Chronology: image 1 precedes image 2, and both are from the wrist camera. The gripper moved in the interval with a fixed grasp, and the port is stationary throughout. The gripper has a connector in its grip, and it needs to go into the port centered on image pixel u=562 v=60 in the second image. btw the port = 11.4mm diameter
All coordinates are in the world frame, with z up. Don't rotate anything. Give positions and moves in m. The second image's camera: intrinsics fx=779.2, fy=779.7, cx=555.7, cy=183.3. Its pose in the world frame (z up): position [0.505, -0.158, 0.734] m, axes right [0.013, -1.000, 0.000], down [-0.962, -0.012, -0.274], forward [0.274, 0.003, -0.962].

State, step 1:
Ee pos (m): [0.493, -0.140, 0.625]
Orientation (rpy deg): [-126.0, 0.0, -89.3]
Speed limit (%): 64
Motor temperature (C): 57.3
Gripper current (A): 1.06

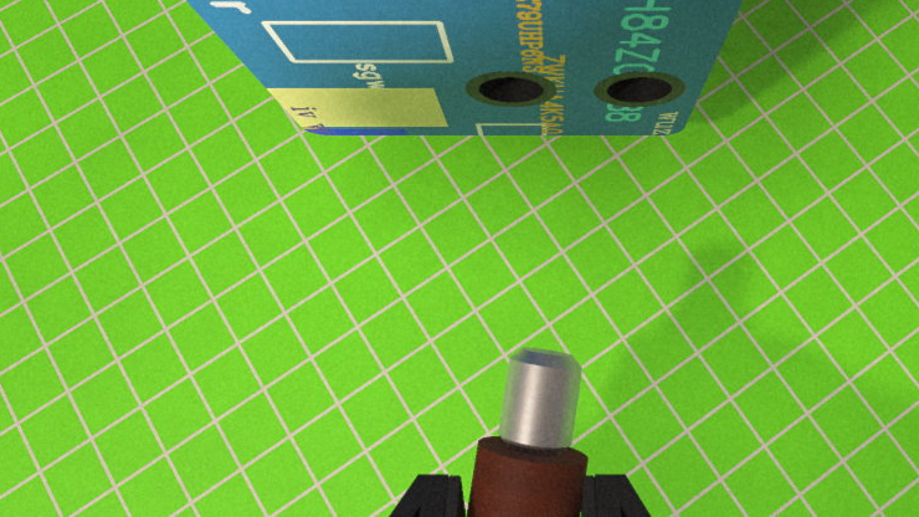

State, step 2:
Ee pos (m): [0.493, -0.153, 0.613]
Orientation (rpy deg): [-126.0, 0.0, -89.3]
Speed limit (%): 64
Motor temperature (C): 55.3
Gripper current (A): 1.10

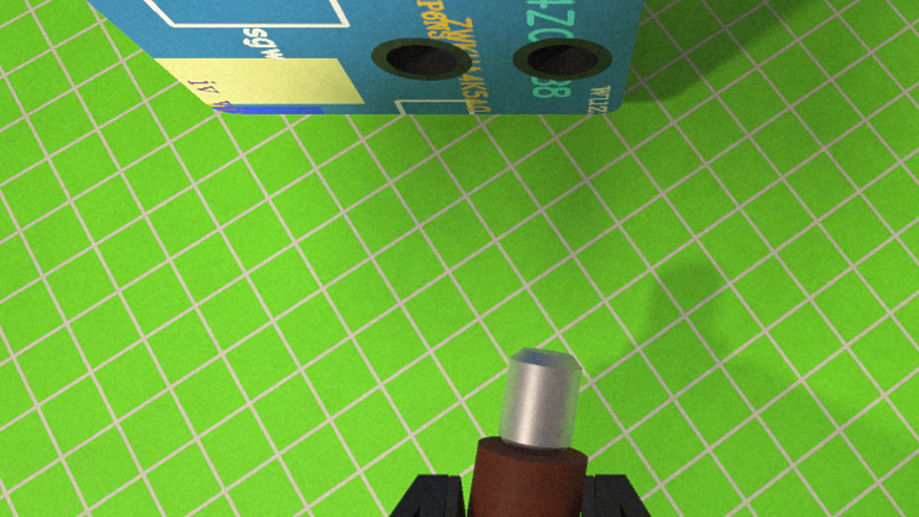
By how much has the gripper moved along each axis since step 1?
[0.000, -0.013, -0.012]

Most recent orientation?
[-126.0, 0.0, -89.3]

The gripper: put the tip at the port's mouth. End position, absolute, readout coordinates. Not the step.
[0.539, -0.155, 0.615]
